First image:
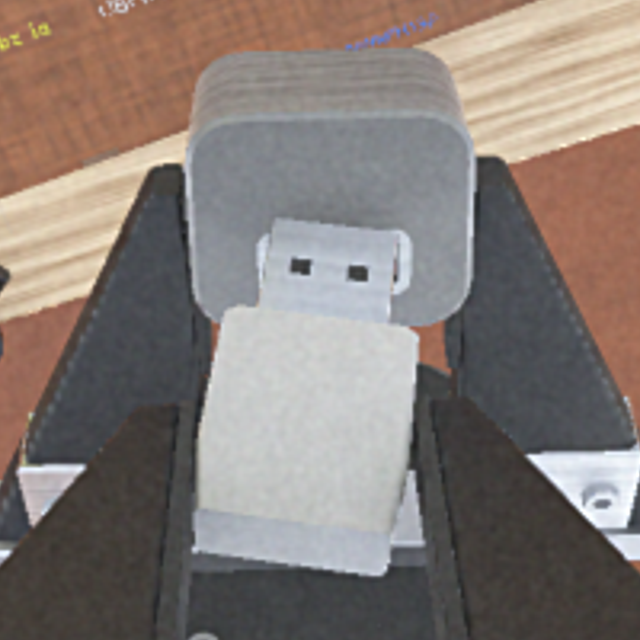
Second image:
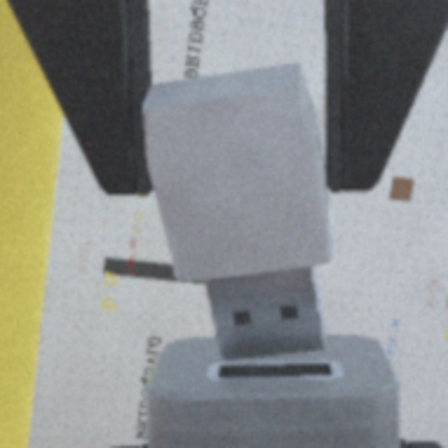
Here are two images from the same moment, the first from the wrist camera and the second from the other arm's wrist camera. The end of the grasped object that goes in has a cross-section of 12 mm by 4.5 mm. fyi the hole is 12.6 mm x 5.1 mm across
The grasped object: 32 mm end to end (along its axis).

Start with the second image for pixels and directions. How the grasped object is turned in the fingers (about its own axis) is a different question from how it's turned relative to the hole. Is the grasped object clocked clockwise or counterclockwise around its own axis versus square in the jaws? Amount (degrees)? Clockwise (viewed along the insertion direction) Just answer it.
clockwise, 3 deg
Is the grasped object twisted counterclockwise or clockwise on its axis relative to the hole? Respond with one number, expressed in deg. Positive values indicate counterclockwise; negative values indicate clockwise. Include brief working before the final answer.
Across its leading end, its midline runs from (223, 351) to (326, 339)
Matched to the hole, that would run from (223, 353) to (326, 337)
So it's rolled about 4° clockwise
Answer: -4
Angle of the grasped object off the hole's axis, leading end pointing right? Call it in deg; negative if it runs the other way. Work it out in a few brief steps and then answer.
Leading end at (274, 345)
30 mm back along its center line: (226, 101)
If it were straight, that would be at (270, 79)
The difference has a component of 42.3 px left
At about 9.52 px/mm, that's 42.3 / 9.52 = 4.4 mm
Its back end leans asin(4.4 / 30) = 8° that way, so its leading end points right
Answer: 8
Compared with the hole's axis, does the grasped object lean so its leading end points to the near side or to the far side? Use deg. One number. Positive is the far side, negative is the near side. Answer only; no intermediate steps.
20
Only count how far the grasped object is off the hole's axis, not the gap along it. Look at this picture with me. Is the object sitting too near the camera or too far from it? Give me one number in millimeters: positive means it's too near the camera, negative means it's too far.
-3.9 mm
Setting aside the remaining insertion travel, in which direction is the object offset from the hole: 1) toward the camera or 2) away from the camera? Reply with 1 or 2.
2
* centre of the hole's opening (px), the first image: (334, 263)
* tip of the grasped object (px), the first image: (334, 238)
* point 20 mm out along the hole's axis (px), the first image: (343, 385)
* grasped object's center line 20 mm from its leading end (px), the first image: (308, 416)
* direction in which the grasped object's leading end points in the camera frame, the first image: [0.13, -0.70, 0.70]
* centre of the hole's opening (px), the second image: (275, 370)
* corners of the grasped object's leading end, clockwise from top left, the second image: (225, 339), (326, 328), (326, 351), (222, 362)
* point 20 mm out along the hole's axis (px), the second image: (272, 191)
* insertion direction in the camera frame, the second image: [0.02, 0.98, 0.18]
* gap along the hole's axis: 1.9 mm
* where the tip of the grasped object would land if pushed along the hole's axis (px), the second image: (274, 361)
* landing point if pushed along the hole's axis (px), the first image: (333, 228)
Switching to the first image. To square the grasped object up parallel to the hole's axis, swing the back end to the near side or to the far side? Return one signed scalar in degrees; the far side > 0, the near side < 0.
-19
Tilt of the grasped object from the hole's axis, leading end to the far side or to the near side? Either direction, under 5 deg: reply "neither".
near side
